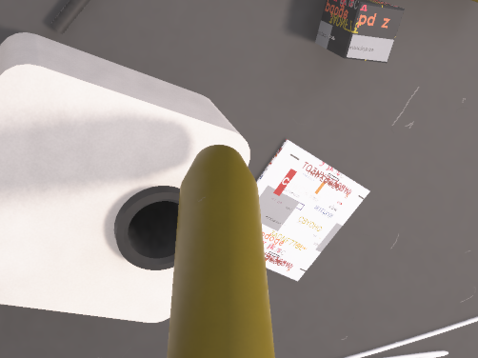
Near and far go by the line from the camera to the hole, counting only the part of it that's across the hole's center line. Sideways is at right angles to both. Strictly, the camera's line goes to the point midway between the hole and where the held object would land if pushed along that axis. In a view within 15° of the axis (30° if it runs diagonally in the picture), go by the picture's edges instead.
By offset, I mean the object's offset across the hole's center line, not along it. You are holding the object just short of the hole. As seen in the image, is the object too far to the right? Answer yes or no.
Yes
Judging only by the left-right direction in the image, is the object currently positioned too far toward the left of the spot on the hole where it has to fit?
No
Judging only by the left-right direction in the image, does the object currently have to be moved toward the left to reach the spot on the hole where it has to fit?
Yes
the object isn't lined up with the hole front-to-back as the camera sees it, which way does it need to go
back, away from the camera
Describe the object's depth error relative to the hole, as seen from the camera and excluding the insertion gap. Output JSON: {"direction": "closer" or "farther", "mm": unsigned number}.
{"direction": "closer", "mm": 20.5}
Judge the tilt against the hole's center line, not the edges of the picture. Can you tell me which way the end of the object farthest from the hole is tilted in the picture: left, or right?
Left
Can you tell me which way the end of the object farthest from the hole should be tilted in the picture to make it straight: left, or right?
Right
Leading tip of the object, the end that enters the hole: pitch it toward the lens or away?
Away
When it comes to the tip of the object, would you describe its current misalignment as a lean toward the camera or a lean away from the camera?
Toward
